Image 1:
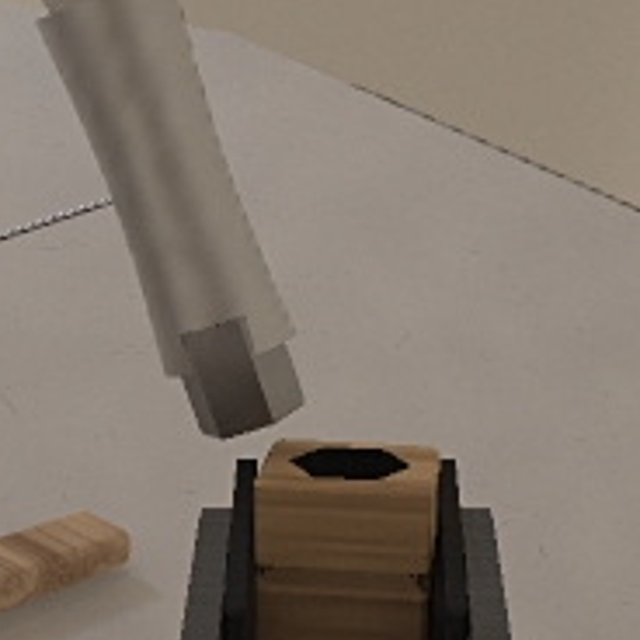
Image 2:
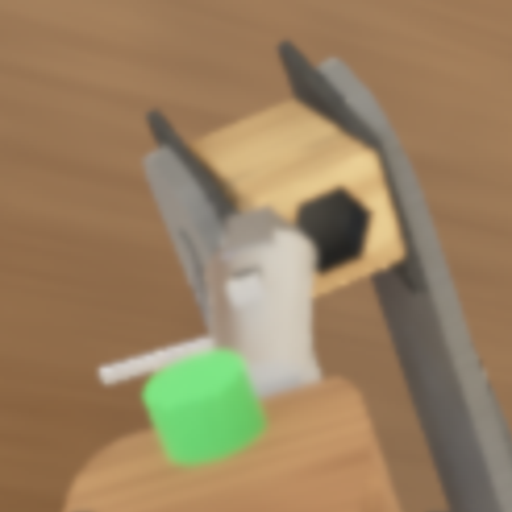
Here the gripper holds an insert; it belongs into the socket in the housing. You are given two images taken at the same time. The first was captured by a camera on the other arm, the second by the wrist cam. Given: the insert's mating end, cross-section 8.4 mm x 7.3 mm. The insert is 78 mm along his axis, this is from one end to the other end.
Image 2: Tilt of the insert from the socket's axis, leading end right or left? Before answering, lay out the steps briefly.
Leading end at x=259, y=243
30 mm back along its center line: x=260, y=390
If it were straight, that would be at x=377, y=347
The difference has a component of 109.6 px left
At about 11.43 px/mm, that's 109.6 / 11.43 = 9.6 mm
Its back end leans asin(9.6 / 30) = 19° that way, so its leading end points right
So: Right
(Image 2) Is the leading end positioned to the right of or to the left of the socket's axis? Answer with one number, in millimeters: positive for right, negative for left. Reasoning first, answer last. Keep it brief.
Leading end at x=259, y=243, socket at x=331, y=230
Gap along the axis ≈ 2.2 mm
Pushed straight in, it lands at x=252, y=237
Its miss has a component of 79.3 px left
Scale that way ≈ 9.87 px/mm
Offset = 79.3 / 9.87 = 8.0 mm
So: -8.0
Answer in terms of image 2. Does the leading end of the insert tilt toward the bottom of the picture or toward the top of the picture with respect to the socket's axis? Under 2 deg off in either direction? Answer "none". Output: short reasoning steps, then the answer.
Leading end at x=259, y=243
30 mm back along its center line: x=260, y=390
If it were straight, that would be at x=377, y=347
The difference has a component of 37.7 px toward the bottom of the picture
At about 11.3 px/mm, that's 37.7 / 11.3 = 3.3 mm
Its back end leans asin(3.3 / 30) = 6° that way, so its leading end points toward the top of the picture
So: Up
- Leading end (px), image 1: x=254, y=420
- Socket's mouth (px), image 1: x=350, y=463
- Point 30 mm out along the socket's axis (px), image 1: x=361, y=43
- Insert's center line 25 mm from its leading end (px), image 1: x=139, y=95
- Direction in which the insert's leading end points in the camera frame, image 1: [0.31, 0.90, 0.31]
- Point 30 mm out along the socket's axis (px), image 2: x=455, y=330
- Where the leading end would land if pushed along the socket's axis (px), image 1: x=254, y=447
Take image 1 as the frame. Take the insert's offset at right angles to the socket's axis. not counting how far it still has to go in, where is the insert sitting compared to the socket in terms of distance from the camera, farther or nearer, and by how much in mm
farther, 3.5 mm
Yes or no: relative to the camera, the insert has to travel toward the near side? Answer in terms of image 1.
Yes
